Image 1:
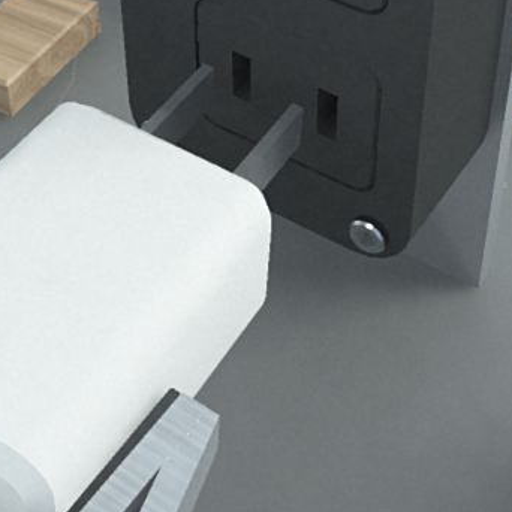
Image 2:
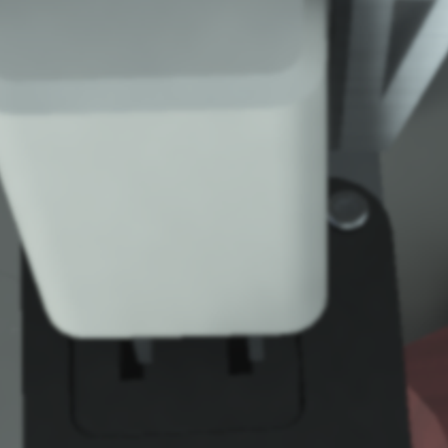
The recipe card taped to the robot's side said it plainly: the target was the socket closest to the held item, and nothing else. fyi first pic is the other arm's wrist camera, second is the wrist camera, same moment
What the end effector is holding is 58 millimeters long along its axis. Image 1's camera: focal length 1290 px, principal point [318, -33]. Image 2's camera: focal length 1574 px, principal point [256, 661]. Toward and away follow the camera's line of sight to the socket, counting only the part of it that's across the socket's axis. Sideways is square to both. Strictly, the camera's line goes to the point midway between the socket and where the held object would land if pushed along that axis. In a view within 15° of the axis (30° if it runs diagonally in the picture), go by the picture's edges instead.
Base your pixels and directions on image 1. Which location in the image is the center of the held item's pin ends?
[253, 101]
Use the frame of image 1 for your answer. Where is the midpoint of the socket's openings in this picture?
[283, 95]
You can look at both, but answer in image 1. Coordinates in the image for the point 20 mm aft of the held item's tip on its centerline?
[160, 205]
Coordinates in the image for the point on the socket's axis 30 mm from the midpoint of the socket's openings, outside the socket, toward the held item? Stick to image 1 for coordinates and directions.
[134, 251]
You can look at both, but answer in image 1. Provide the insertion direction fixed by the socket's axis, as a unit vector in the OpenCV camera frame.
[0.52, -0.50, 0.69]
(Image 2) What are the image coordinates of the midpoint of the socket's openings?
[184, 347]
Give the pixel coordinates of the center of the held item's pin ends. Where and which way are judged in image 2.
[201, 337]
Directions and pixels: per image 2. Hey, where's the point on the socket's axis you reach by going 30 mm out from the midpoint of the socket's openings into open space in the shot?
[171, 202]
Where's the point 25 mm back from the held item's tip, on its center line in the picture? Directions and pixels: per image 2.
[182, 216]
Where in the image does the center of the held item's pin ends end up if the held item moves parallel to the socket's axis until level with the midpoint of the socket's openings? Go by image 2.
[202, 353]
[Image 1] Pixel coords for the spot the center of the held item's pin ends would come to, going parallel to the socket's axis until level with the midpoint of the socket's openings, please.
[269, 84]
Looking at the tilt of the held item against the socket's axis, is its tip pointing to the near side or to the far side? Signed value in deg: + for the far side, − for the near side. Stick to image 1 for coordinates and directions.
1.3
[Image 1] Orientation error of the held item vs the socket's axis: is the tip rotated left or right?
left
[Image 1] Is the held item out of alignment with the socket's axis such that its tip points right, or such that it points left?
left
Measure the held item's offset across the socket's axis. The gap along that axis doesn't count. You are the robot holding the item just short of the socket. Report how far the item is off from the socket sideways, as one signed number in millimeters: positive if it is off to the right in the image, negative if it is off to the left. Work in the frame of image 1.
-2 mm
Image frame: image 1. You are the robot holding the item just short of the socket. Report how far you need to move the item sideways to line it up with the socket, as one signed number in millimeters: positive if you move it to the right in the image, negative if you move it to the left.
+2 mm
